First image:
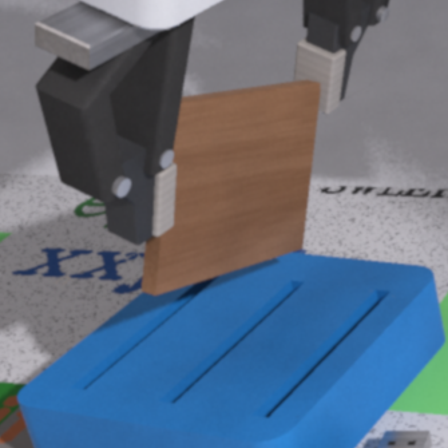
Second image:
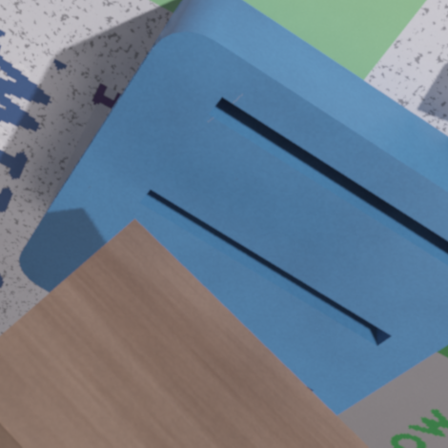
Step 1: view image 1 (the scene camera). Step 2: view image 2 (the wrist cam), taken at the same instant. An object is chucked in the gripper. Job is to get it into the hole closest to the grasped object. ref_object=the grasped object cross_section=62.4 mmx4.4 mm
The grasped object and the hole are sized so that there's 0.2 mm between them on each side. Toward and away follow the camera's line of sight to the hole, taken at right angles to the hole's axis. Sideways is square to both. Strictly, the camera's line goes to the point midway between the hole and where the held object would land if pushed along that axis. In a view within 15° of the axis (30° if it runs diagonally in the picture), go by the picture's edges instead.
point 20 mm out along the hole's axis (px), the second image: (256, 348)
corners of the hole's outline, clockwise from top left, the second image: (150, 189), (391, 336), (377, 346), (139, 202)
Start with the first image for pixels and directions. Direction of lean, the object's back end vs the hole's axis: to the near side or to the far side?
far side
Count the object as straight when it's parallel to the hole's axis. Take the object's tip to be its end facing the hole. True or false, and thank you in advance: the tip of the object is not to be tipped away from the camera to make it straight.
False
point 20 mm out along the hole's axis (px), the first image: (220, 274)
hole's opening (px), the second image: (268, 270)
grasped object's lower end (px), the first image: (227, 269)
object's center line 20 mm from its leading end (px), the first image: (234, 197)
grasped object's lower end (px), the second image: (247, 341)
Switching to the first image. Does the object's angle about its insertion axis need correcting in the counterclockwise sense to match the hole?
Yes.
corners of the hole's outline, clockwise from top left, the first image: (158, 401), (290, 280), (305, 281), (173, 403)
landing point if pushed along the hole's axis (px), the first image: (244, 333)
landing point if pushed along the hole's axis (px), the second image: (260, 262)
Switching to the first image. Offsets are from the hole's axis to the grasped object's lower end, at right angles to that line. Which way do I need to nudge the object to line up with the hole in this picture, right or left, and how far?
Left, 2 mm
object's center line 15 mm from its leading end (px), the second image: (221, 392)
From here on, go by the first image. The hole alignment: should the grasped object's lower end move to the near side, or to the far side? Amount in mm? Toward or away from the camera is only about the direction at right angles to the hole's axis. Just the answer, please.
near side, 1 mm
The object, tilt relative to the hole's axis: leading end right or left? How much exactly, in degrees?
left, 18°
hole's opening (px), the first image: (236, 337)
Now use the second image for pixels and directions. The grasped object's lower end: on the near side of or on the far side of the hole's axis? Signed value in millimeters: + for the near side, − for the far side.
+2
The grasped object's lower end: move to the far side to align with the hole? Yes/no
yes
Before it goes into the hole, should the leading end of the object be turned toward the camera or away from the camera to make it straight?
toward
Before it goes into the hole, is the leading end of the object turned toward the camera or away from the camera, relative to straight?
away
